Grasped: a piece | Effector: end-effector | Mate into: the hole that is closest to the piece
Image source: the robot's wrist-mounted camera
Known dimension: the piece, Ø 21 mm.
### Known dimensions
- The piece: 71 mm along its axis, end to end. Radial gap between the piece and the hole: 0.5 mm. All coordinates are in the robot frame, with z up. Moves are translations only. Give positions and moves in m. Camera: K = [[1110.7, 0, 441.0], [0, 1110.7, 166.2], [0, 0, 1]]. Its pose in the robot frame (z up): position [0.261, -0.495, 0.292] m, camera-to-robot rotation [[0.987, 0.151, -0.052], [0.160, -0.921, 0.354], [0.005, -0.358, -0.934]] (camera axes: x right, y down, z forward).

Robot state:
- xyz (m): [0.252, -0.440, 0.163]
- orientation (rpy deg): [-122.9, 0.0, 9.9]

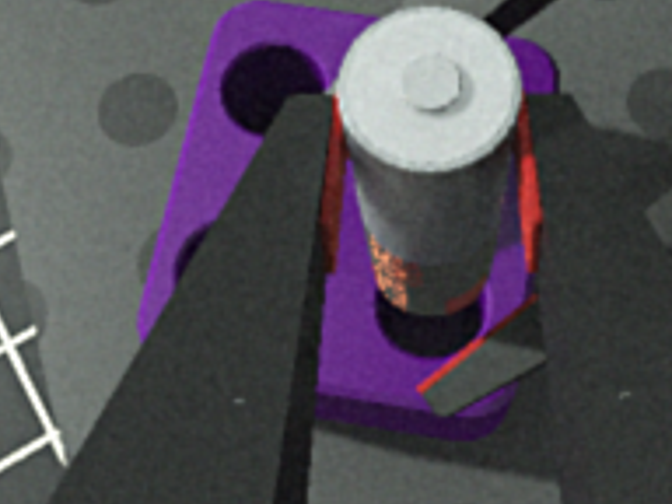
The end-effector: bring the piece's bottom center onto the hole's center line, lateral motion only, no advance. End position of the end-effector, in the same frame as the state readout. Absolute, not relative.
[0.252, -0.440, 0.163]
